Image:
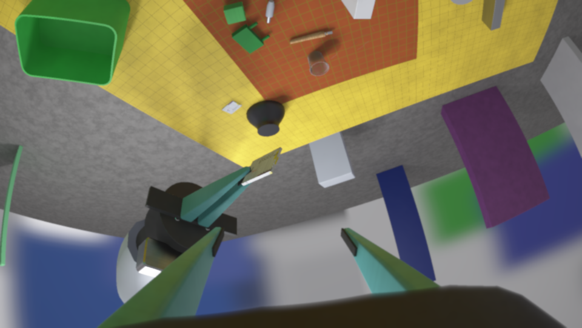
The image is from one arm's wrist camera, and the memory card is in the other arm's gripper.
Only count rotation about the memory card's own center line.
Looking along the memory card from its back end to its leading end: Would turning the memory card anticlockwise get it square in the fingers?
no
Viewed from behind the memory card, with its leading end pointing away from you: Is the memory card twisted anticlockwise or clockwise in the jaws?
anticlockwise
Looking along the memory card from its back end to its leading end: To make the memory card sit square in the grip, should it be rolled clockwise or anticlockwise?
clockwise
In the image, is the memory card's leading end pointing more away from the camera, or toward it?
toward
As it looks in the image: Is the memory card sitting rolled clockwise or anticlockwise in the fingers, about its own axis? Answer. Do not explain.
clockwise
